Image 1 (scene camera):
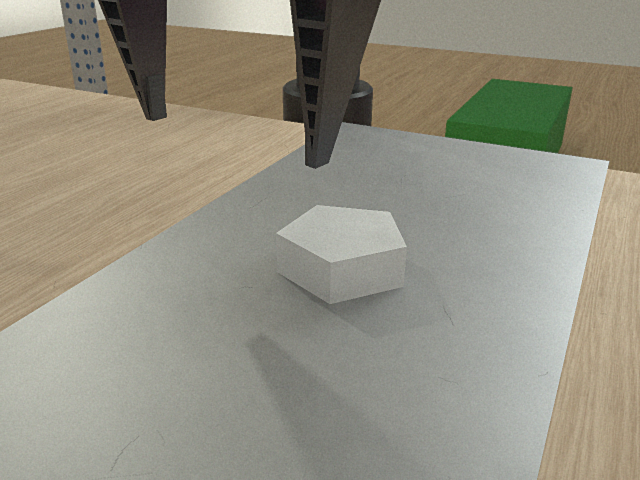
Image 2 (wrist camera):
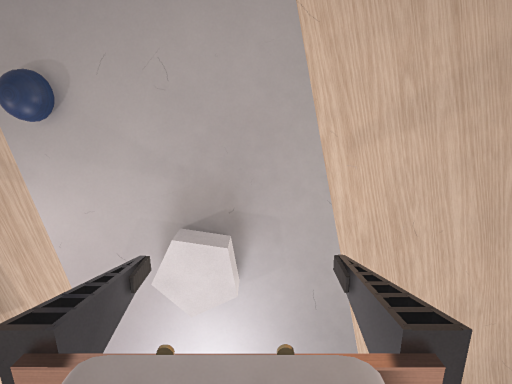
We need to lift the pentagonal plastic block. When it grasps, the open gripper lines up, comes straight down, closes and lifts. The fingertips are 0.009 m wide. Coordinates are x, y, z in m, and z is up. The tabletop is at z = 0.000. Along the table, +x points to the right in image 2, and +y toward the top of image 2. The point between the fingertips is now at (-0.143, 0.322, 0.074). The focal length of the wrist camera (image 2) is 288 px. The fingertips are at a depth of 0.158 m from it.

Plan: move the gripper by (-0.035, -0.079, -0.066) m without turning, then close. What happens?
A finger catches its edge, and pushes it aside.

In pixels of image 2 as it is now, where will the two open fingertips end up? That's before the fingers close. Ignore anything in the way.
(147, 308) and (265, 308)

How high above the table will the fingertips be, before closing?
0.007 m

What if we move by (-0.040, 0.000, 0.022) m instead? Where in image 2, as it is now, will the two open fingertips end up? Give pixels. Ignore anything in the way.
(52, 284) and (260, 284)

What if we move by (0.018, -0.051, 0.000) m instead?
(188, 340) and (358, 340)

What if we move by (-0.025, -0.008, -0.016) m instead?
(120, 261) and (284, 260)

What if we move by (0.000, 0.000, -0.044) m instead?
(174, 231) and (317, 231)
